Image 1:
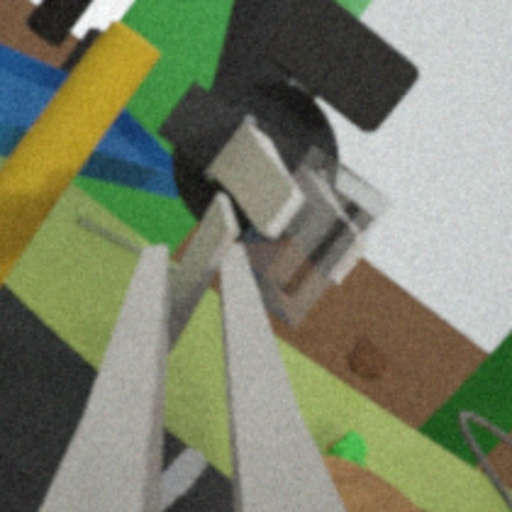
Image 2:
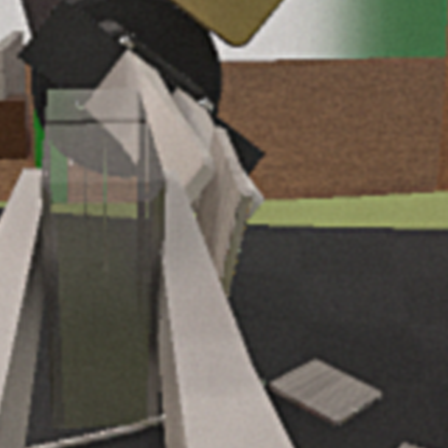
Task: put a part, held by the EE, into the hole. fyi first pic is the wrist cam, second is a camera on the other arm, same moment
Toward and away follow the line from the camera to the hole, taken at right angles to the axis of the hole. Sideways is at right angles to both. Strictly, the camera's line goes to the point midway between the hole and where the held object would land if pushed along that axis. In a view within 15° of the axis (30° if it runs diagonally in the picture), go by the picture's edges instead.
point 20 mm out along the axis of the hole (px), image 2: (90, 148)
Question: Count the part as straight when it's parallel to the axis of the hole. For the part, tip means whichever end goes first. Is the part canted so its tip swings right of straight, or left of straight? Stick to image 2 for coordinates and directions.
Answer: Left
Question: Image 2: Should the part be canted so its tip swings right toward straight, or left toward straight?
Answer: Right
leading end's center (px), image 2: (231, 257)
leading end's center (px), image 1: (194, 245)
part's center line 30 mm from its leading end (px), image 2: (209, 184)
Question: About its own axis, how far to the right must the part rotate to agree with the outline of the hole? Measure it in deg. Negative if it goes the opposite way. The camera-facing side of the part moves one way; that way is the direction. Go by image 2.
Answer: -9
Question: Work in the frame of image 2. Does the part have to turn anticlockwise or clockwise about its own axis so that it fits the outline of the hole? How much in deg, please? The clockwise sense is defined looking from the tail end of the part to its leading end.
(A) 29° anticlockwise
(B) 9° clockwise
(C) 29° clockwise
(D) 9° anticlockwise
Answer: B
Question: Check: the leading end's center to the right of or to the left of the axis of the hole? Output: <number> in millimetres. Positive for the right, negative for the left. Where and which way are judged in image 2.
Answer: 19.2
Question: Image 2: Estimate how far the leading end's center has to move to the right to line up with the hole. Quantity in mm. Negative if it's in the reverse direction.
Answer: -19.2
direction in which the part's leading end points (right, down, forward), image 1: [-0.04, -0.06, 1.00]
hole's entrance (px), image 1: (321, 250)
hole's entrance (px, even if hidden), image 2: (94, 195)
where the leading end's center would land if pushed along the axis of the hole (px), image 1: (194, 241)
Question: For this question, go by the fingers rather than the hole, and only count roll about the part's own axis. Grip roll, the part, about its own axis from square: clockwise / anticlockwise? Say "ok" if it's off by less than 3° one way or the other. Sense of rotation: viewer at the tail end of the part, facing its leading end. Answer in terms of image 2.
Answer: clockwise
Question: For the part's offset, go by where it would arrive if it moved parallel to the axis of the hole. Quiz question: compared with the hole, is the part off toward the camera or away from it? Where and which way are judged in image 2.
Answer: Away from it
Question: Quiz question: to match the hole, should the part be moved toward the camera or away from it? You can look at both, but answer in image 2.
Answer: Toward it
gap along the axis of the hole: 2.8 mm
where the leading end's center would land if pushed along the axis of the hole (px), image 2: (235, 265)
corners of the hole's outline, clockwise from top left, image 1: (351, 201), (361, 208), (290, 298), (281, 292)
